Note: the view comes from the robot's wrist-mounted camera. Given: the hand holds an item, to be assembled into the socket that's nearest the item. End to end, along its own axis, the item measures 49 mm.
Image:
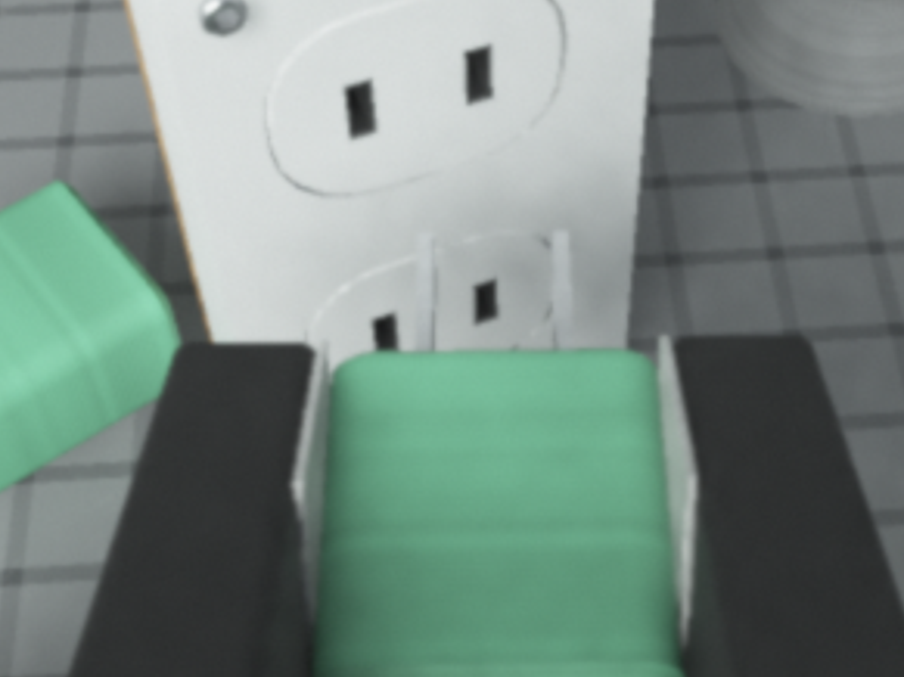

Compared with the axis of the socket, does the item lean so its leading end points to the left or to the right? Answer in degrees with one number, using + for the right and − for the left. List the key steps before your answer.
Leading end at (493,250)
30 mm back along its center line: (496,520)
If it were straight, that would be at (624,499)
The difference has a component of 121.7 px to the left
At about 11.67 px/mm, that's 121.7 / 11.67 = 10.4 mm
Its rear end leans asin(10.4 / 30) = 20° that way, so its leading end points to the right
Answer: +20
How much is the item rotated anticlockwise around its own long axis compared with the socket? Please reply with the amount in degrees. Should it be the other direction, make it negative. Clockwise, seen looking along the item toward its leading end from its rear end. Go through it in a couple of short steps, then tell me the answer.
Across its leading end, its midline runs from (419,251) to (567,250)
Matched to the socket, that would run from (419,252) to (567,249)
So it's rolled about 1° clockwise
Answer: -1
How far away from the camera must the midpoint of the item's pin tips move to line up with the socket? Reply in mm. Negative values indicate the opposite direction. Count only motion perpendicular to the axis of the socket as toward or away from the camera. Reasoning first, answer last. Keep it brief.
Leading end at (493,250), socket at (420,92)
Gap along the axis ≈ 19.5 mm
Pushed straight in, it lands at (421,115)
Its miss has a component of 20.6 px further from the camera
Scale that way ≈ 6.58 px/mm
Offset = 20.6 / 6.58 = 3.1 mm
Answer: -3.1
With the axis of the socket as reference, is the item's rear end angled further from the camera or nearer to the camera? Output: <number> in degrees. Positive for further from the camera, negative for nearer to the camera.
-7
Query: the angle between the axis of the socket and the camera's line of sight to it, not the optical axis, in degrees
48°
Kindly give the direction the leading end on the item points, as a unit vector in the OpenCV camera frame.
[-0.03, -0.78, 0.62]
